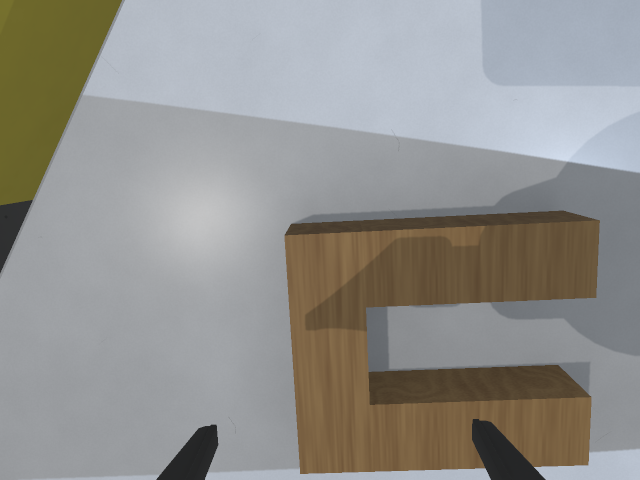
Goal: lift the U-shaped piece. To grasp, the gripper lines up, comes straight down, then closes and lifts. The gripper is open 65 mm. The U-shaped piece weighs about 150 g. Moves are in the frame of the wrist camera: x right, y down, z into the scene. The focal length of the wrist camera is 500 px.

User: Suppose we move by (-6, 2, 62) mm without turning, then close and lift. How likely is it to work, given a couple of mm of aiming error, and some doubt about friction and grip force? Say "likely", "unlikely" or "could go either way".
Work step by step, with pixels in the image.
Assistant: Open fingertips: (236, 377) and (407, 372)
Their height above the table: 38 mm
Way in: clear.
Between the pads: nothing. They close 8 mm short of it.
Answer: unlikely
